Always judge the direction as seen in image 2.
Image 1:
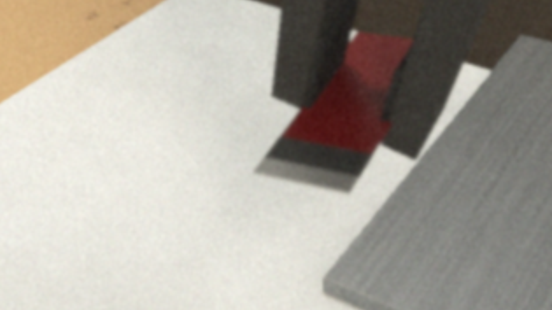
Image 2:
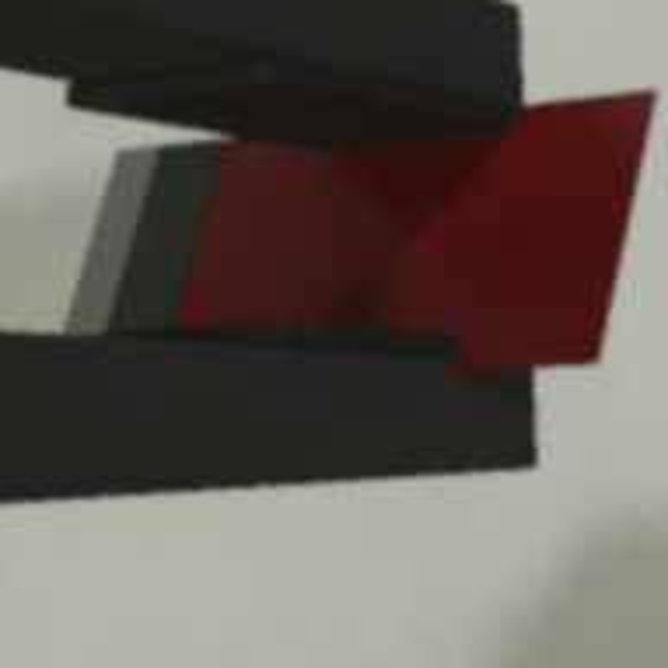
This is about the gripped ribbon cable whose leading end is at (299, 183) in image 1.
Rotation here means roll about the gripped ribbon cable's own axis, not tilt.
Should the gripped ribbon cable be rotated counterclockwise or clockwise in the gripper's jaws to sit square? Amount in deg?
18 deg counterclockwise
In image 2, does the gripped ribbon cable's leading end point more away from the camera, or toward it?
away
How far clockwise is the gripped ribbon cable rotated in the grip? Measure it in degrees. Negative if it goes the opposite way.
18
